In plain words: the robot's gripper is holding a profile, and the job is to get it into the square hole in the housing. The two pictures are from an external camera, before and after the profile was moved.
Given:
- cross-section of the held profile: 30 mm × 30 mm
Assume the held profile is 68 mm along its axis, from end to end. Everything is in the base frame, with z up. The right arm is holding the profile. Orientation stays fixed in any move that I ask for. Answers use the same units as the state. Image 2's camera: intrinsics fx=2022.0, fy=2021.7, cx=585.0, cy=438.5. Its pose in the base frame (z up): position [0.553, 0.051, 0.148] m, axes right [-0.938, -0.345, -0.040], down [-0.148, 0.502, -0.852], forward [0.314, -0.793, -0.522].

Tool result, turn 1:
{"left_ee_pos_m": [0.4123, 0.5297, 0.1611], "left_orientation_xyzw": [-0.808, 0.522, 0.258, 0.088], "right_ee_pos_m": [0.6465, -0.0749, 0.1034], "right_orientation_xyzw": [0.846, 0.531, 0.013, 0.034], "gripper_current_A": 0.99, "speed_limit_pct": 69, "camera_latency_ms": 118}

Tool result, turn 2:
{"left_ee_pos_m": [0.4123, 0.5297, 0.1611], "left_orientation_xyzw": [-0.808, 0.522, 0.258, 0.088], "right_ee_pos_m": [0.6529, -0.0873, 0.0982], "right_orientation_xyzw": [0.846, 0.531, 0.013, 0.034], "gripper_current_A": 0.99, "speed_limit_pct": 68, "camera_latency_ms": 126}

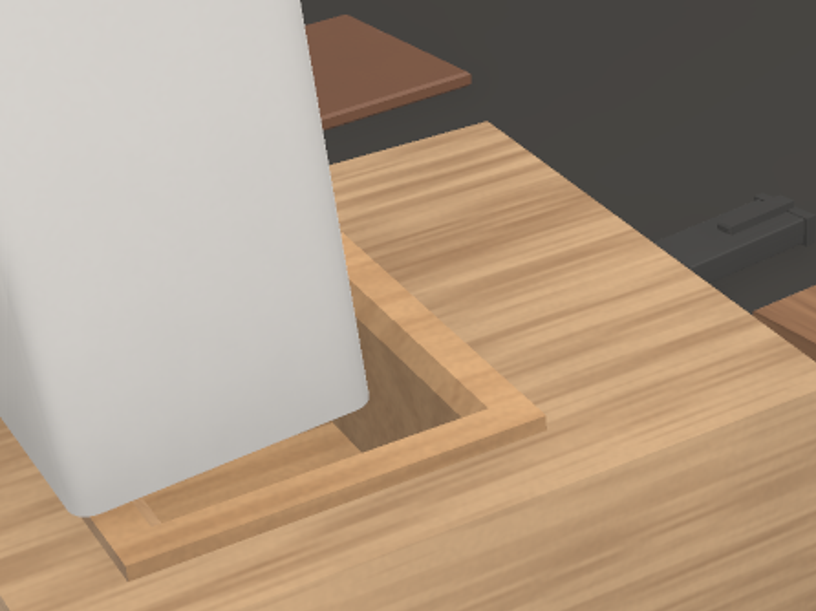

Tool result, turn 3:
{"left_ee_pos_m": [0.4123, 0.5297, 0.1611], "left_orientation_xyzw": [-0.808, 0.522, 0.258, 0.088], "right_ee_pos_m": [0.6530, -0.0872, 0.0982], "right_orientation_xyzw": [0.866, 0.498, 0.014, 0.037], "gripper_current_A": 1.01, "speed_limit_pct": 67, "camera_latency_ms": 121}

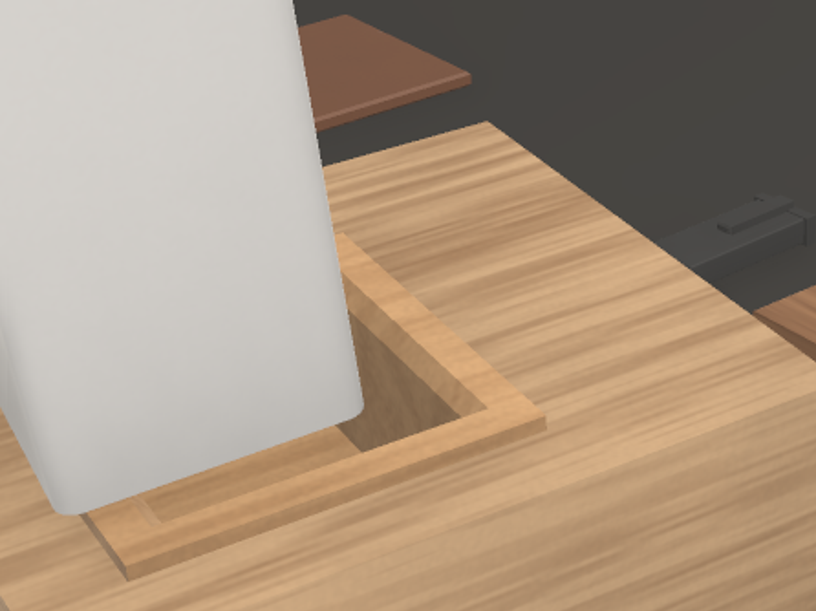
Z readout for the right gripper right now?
0.0982
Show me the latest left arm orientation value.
[-0.808, 0.522, 0.258, 0.088]
